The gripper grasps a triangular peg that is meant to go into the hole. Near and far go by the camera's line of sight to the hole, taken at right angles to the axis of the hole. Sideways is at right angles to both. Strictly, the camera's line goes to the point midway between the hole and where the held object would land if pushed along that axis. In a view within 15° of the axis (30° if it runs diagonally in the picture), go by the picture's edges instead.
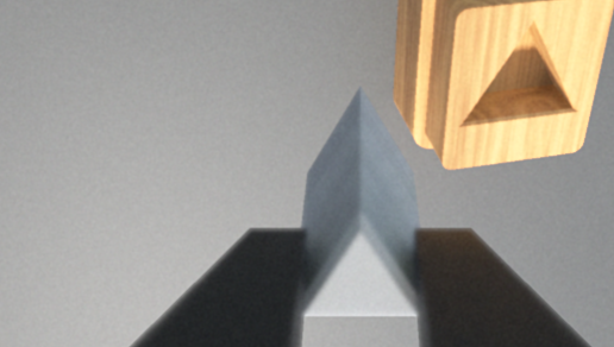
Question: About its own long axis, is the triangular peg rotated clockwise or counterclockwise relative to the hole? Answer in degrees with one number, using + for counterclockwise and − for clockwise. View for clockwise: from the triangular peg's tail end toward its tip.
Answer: 0

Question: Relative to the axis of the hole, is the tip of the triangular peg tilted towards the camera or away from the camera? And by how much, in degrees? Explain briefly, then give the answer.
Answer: Tip at (360, 142)
30 mm back along its center line: (360, 253)
If it were straight, that would be at (425, 281)
The difference has a component of 49.5 px towards the camera
At about 6.19 px/mm, that's 49.5 / 6.19 = 8.0 mm
Its tail end leans asin(8.0 / 30) = 15° that way, so its tip points away from the camera
=> away, 15°

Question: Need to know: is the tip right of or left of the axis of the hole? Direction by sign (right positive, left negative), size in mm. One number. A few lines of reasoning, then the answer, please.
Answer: Tip at (360, 142), hole at (524, 86)
Gap along the axis ≈ 7.8 mm
Pushed straight in, it lands at (347, 113)
Its miss has a component of 165.0 px left
Scale that way ≈ 6.65 px/mm
Offset = 165.0 / 6.65 = 24.8 mm
=> -24.8

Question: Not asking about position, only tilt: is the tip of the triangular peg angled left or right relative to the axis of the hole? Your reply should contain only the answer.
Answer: right
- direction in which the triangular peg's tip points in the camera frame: [0.00, -0.53, 0.85]
